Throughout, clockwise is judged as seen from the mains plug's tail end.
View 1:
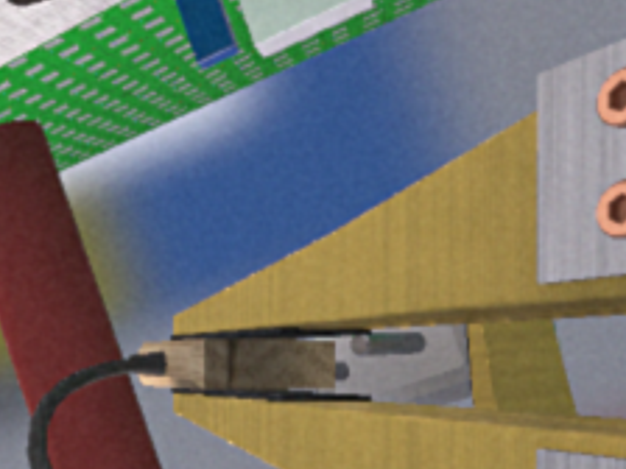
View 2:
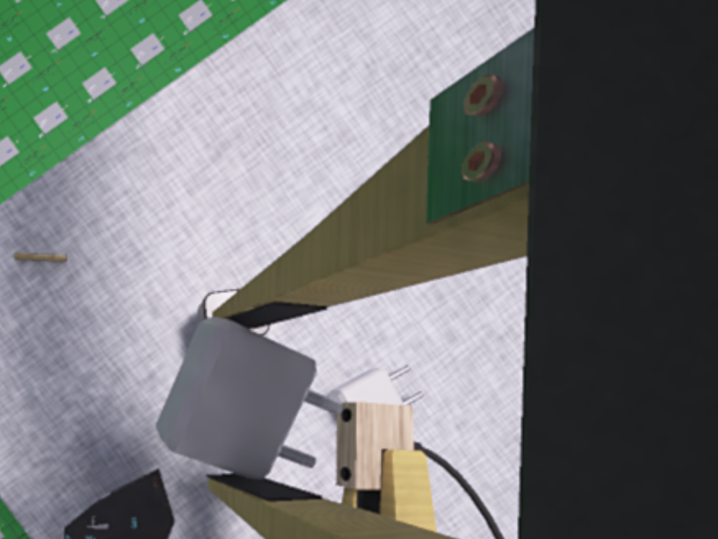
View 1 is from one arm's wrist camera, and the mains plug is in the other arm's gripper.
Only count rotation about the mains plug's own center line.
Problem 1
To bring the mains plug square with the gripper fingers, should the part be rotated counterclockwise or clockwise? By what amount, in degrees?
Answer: counterclockwise, 13.6°
